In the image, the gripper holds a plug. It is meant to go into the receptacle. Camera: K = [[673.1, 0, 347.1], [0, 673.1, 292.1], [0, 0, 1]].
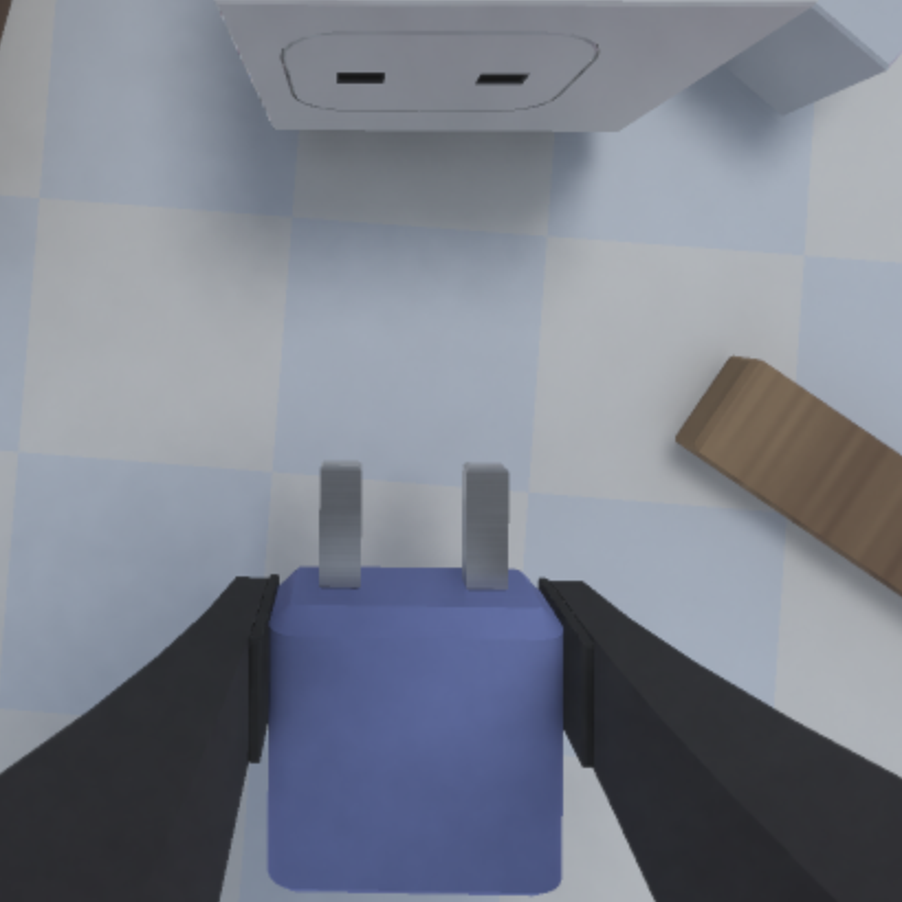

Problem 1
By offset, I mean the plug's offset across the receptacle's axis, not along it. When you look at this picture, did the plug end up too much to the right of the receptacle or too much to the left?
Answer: left
